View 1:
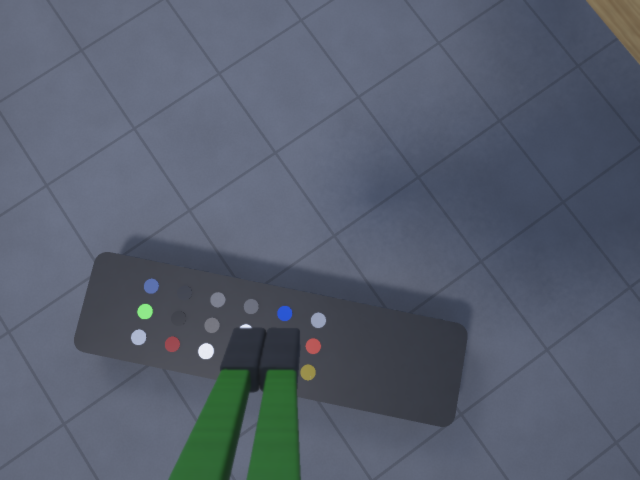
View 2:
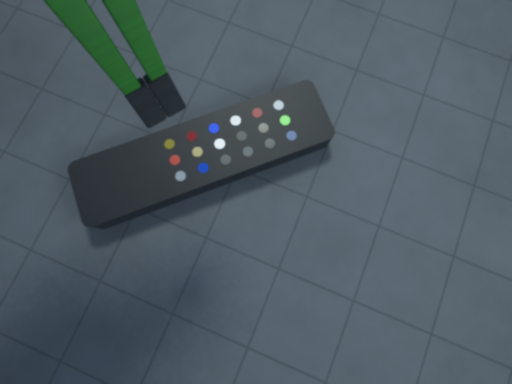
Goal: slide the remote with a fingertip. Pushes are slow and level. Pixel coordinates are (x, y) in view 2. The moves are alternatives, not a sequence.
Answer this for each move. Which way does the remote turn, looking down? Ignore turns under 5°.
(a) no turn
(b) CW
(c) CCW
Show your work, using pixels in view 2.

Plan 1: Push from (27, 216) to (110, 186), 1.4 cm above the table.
Center of mass: (205, 154)
The line of the push goes through the center of mass.
That leaves almost no lever to turn it.
Answer: a

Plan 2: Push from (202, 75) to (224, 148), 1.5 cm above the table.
Center of mass: (205, 154)
Looking along the push, its line passes 1.4 cm left of the center of mass.
Pushing on the left turns it clockwise.
Answer: b

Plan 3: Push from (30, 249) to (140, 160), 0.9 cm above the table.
Center of mass: (205, 154)
Looking along the push, its line passes 2.7 cm left of the center of mass.
Pushing on the left turns it clockwise.
Answer: b

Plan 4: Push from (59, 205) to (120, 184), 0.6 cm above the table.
Center of mass: (205, 154)
The line of the push goes through the center of mass.
That leaves almost no lever to turn it.
Answer: a

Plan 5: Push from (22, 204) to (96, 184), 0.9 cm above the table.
Center of mass: (205, 154)
The line of the push goes through the center of mass.
That leaves almost no lever to turn it.
Answer: a
